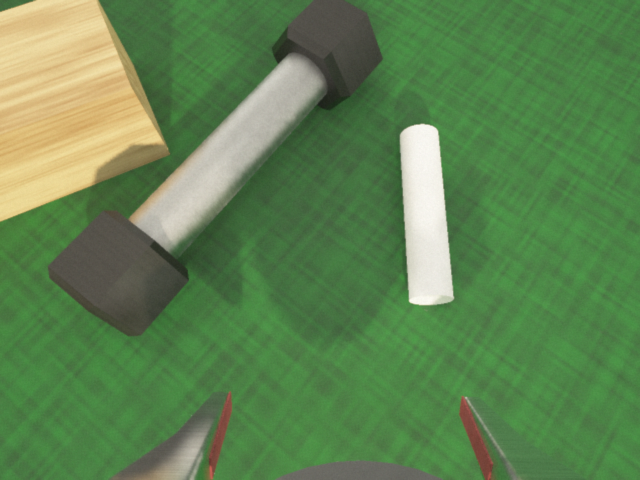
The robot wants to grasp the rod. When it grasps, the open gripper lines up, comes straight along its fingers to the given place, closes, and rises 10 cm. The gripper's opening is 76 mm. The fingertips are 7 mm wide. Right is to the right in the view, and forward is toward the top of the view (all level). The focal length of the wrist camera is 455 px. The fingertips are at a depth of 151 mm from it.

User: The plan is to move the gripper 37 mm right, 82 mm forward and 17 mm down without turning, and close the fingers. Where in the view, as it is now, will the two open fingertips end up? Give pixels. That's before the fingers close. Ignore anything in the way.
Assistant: (337, 200) and (514, 203)

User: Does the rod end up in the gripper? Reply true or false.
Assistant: true

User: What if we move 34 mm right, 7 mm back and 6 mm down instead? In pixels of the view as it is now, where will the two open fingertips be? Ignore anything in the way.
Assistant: (334, 422) and (558, 427)

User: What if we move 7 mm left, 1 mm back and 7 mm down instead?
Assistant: (213, 404) and (433, 409)
